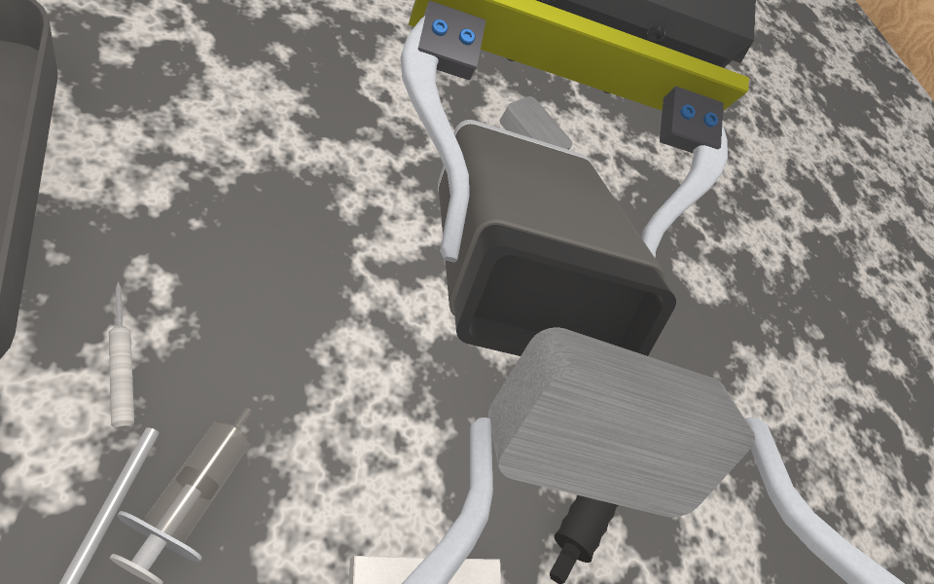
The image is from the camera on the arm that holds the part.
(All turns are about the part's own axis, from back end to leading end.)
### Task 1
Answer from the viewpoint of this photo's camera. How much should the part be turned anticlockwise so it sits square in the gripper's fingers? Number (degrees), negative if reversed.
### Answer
26

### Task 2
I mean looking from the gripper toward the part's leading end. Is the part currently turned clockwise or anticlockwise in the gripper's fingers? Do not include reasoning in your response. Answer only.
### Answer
clockwise
